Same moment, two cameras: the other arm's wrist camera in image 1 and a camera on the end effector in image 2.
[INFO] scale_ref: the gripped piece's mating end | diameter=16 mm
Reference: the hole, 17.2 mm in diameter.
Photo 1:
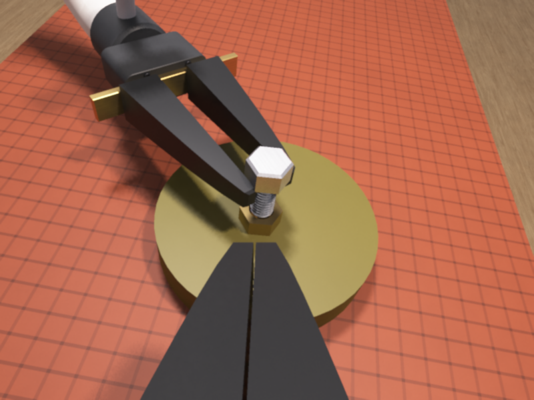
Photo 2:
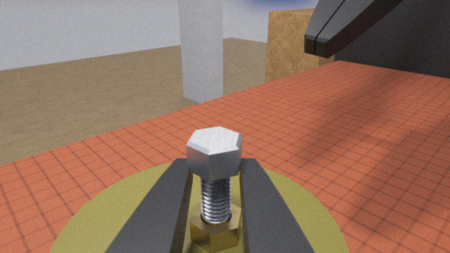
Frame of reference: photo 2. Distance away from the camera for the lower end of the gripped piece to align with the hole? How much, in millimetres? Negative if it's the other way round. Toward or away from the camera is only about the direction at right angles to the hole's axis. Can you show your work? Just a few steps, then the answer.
Photo 2: tip at [216, 214], hole at [216, 214]
Photo 1: tip at [261, 209], hole at [261, 208]
Let g be the gap along the axis, d the offset away from photo 2's camera, and s the offset to the right in photo 2
s ≈ 0.0 mm
In photo 2 it looks 0.3 mm out along the axis: 0.75 g + 0.67 d = 0.3
In photo 1 it looks -0.1 mm out along the axis: 0.62 g - 0.53 d - 0.58 s = -0.1
Solving: g = 0.1 mm, d = 0.3 mm
Final answer: -0.3

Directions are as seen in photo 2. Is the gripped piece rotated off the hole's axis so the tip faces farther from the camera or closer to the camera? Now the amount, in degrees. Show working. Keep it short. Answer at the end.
Tip at [216, 214]
30 mm back along its center line: [215, 167]
If it were straight, that would be at [215, 167]
The difference has a component of 0.1 px farther from the camera
At about 1.09 px/mm, that's 0.1 / 1.09 = 0.1 mm
Its back end leans asin(0.1 / 30) = 0° that way
Final answer: 0 degrees
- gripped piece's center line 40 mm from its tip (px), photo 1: [268, 168]
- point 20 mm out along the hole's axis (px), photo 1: [264, 189]
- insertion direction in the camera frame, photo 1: [-0.12, 0.63, 0.77]
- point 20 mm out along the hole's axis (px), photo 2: [215, 184]
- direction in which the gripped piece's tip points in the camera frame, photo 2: [0.00, 0.91, 0.42]
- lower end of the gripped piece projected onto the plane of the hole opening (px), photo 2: [216, 214]
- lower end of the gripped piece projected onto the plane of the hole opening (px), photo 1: [261, 209]

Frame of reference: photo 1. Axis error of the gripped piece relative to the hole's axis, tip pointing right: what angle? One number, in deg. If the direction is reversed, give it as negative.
0
